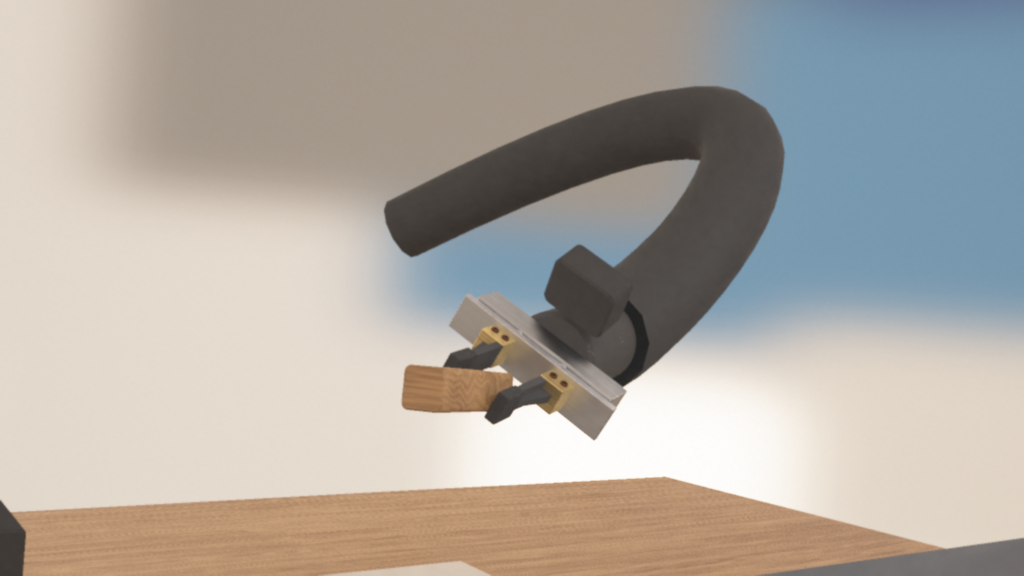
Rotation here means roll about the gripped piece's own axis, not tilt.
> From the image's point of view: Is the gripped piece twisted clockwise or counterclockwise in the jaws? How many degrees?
32° counterclockwise
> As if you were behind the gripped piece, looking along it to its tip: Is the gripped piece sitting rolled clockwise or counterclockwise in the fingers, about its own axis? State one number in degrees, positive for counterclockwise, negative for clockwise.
-32
